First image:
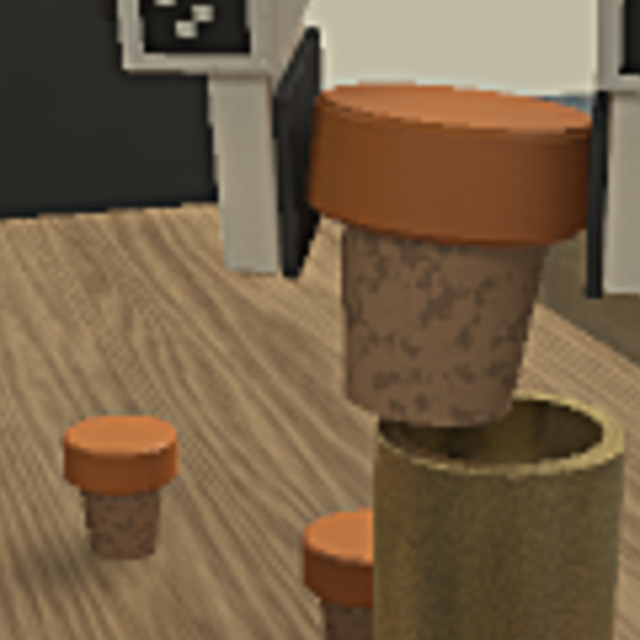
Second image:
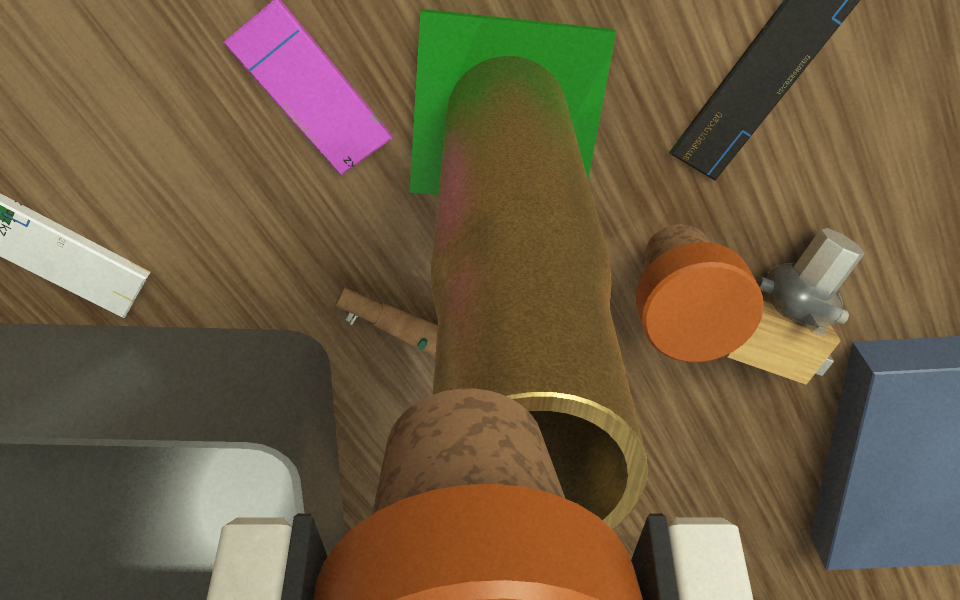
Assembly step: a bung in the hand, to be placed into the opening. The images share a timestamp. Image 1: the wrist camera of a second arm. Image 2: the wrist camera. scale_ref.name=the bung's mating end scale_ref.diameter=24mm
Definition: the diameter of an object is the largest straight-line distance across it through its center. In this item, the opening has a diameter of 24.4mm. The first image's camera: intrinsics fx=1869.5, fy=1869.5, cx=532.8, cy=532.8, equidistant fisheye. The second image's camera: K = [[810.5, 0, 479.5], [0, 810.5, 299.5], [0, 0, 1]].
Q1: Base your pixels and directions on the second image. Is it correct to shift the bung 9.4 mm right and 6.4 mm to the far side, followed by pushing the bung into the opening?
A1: No. Swing the bung's tail end 4 deg left, pivoting on its tip. Then make that move, and push it straight in.
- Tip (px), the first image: [428, 399]
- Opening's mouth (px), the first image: [501, 427]
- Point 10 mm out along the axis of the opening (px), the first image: [504, 346]
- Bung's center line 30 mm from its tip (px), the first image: [453, 156]
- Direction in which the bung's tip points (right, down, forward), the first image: [-0.11, 0.93, 0.36]
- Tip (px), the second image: [464, 451]
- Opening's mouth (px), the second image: [536, 480]
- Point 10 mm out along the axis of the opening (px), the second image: [541, 538]
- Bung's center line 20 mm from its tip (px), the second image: [474, 574]
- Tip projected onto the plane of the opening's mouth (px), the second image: [465, 446]
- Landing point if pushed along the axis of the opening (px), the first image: [427, 406]

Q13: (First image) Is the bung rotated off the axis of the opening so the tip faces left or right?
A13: Left
